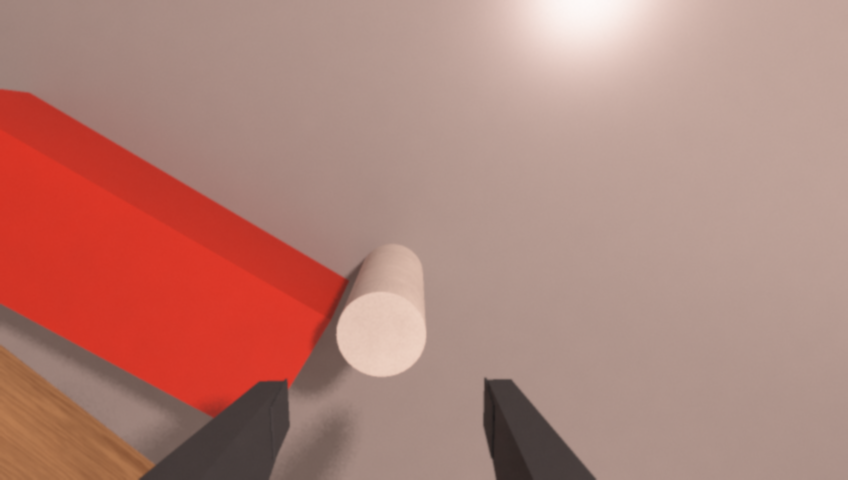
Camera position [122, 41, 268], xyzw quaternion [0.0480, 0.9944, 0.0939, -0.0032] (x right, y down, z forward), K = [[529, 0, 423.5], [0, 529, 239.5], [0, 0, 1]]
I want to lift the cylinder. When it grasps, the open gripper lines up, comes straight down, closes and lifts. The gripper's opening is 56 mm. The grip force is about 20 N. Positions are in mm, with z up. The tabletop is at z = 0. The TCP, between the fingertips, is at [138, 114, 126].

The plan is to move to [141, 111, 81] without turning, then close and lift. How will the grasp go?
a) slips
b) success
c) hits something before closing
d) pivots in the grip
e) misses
b

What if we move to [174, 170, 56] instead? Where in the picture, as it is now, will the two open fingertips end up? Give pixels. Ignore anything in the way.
[261, 449] and [389, 448]

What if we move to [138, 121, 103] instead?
[308, 388] and [476, 387]
